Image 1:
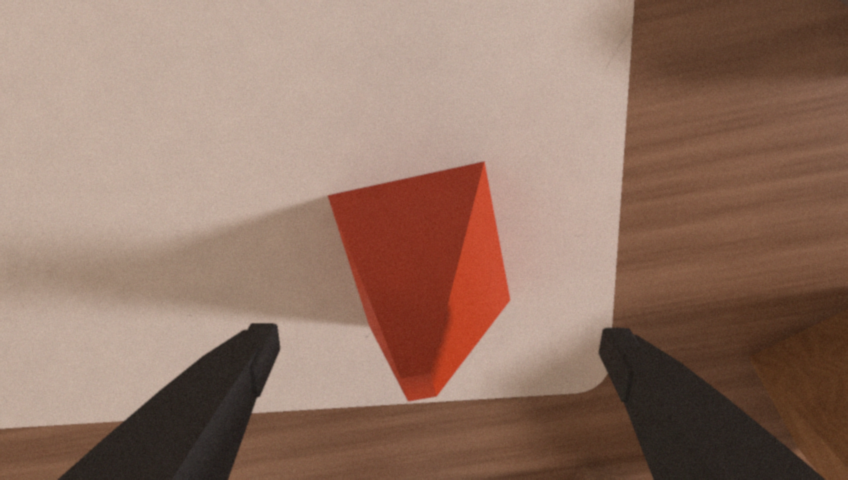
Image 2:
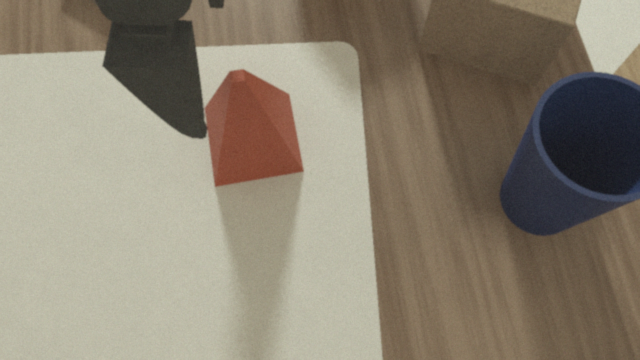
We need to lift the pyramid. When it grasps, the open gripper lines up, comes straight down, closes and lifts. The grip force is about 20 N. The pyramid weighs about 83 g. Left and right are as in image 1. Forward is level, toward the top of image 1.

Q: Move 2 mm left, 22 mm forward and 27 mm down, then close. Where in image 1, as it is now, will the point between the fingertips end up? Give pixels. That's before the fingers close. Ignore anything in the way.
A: [429, 202]

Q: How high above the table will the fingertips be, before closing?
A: 52 mm

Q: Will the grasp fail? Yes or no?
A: Yes

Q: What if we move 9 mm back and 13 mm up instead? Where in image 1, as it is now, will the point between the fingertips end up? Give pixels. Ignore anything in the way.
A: [439, 410]

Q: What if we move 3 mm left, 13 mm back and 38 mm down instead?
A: [425, 301]

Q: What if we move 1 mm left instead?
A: [437, 338]

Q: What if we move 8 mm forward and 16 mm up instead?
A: [441, 351]

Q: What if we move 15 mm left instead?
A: [370, 338]

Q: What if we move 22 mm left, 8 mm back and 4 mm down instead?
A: [346, 355]

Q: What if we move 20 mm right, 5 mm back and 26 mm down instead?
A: [510, 298]

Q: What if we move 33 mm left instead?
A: [289, 337]
